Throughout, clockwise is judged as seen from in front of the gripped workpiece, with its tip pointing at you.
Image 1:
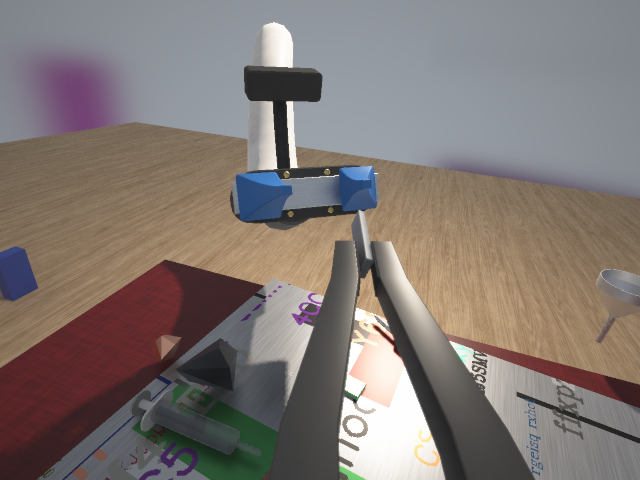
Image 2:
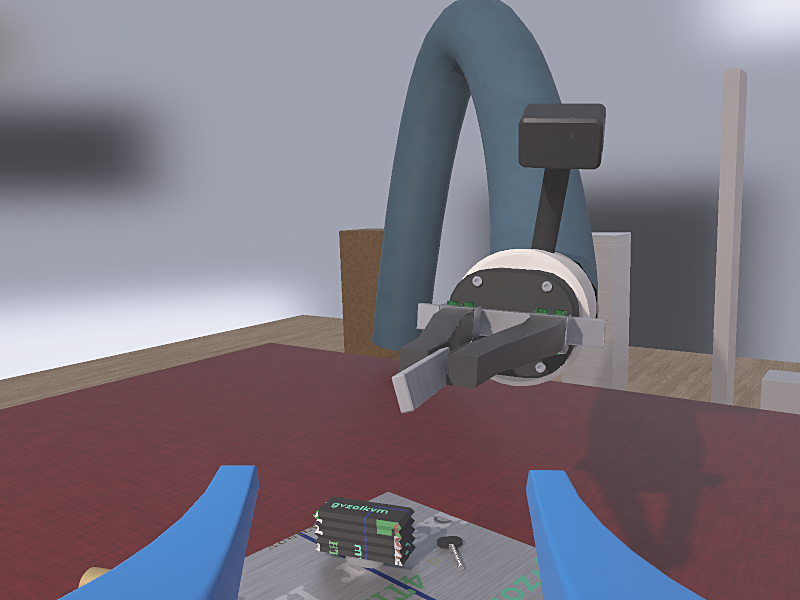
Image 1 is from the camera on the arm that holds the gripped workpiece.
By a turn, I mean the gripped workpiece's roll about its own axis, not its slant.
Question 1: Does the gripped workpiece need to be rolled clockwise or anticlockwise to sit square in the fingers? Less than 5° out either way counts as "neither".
Clockwise

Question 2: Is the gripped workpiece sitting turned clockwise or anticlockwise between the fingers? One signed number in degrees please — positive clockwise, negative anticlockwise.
-19
